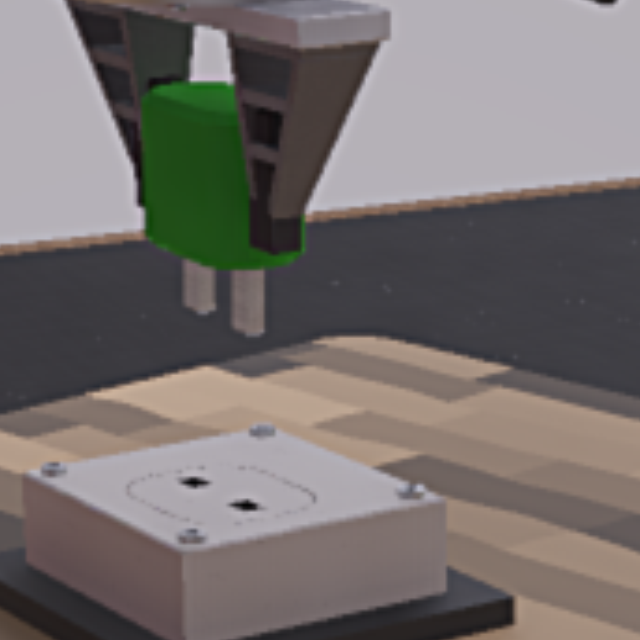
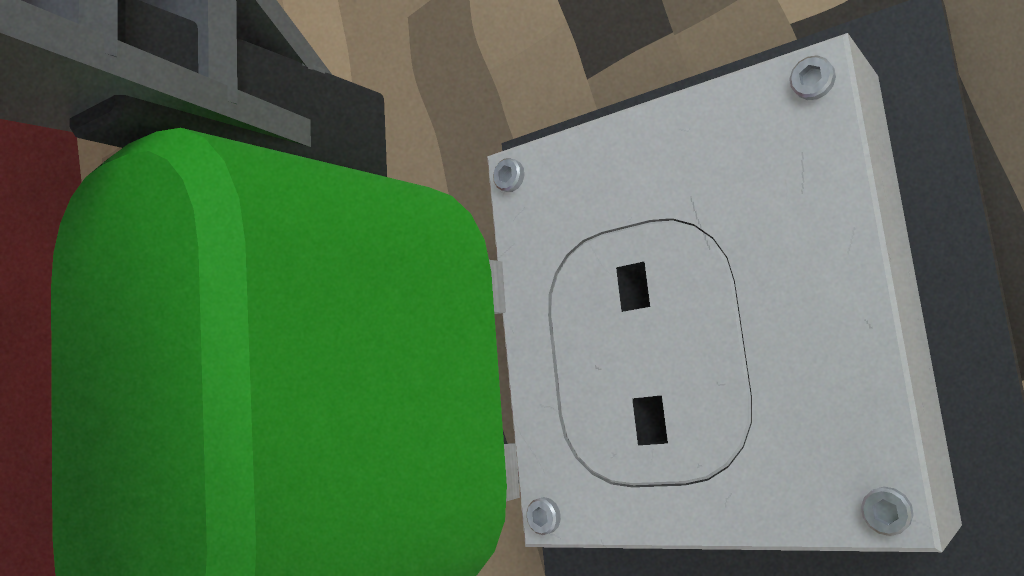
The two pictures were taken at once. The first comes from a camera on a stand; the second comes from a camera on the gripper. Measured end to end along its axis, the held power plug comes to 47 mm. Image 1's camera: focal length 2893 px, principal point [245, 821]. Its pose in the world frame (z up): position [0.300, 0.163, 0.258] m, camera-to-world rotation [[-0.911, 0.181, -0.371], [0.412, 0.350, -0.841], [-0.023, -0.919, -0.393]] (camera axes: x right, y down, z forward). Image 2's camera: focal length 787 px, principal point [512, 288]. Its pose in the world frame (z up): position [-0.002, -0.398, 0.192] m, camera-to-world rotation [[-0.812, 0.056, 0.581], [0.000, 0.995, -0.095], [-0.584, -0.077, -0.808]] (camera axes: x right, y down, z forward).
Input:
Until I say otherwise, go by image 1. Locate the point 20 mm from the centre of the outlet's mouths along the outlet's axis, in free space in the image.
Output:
[217, 405]
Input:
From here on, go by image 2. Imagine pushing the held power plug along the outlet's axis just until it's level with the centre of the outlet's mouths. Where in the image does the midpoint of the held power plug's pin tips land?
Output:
[644, 374]
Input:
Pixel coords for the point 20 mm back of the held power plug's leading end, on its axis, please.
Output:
[383, 386]
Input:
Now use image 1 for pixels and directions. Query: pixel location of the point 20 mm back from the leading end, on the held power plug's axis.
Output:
[223, 227]
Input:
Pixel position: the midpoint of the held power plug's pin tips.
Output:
[223, 320]
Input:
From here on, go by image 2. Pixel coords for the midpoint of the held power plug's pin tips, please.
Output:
[499, 378]
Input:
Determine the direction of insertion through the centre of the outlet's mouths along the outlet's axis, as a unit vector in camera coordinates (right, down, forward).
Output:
[0.58, 0.08, 0.81]
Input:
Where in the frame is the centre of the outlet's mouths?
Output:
[641, 352]
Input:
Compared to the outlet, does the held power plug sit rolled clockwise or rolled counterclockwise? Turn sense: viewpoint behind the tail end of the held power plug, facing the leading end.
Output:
Clockwise
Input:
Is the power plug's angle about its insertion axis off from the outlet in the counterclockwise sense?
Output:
No.
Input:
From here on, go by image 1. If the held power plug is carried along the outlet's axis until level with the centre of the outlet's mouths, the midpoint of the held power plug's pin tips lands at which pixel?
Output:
[228, 497]
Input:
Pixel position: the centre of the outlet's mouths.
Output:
[219, 493]
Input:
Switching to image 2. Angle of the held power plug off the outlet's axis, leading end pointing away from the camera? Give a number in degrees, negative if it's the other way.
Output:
1
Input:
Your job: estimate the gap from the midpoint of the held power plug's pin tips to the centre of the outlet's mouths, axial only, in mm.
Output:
39.5
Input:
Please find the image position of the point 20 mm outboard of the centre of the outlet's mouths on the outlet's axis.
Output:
[578, 351]
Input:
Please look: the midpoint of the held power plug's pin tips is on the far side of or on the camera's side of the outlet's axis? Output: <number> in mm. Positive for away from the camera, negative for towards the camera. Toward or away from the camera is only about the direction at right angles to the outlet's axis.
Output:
-0.5
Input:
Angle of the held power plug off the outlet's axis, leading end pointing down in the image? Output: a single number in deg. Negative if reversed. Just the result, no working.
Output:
-1
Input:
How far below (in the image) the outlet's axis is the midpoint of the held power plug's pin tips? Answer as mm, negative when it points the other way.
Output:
3.5
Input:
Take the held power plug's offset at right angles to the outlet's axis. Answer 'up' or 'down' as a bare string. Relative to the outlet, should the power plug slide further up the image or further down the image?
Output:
up
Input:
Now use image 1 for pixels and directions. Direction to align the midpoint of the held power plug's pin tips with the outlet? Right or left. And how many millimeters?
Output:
1.9 mm left
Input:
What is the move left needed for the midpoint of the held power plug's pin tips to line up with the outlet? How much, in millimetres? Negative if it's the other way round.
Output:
1.9
